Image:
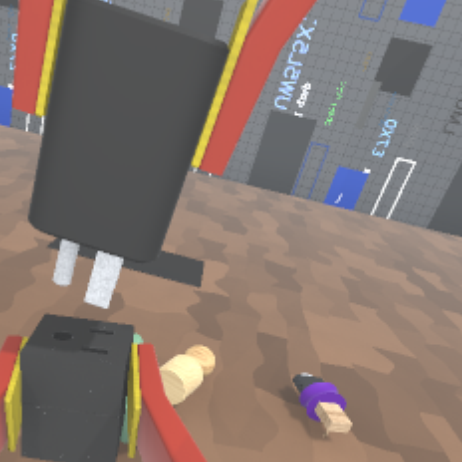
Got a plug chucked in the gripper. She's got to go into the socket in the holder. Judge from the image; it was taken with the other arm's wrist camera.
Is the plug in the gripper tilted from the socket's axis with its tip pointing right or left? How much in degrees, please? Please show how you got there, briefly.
Tip at (82, 289)
50 mm back along its center line: (135, 86)
If it were straight, that would be at (93, 76)
The difference has a component of 42.1 px right
At about 4.59 px/mm, that's 42.1 / 4.59 = 9.2 mm
Its back end leans asin(9.2 / 50) = 11° that way, so its tip points left
Answer: left, 11 deg
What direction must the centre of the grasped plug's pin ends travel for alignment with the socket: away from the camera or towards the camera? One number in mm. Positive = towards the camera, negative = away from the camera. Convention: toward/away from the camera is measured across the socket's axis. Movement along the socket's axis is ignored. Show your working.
Tip at (82, 289), socket at (81, 337)
Gap along the axis ≈ 18.8 mm
Pushed straight in, it lands at (78, 350)
Its miss has a component of 12.8 px towards the camera
Scale that way ≈ 1.58 px/mm
Offset = 12.8 / 1.58 = 8.1 mm
Answer: -8.1
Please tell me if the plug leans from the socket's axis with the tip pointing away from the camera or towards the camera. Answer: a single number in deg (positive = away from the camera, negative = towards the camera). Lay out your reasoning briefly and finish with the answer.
If it were straight, the plug would be seen about 69° from end-on
It's seen about 64° from end-on
Its back end leans 69 - 64 = 5° towards the camera, so its tip points away from the camera
Answer: 5
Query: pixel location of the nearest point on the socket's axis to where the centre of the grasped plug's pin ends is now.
(84, 278)
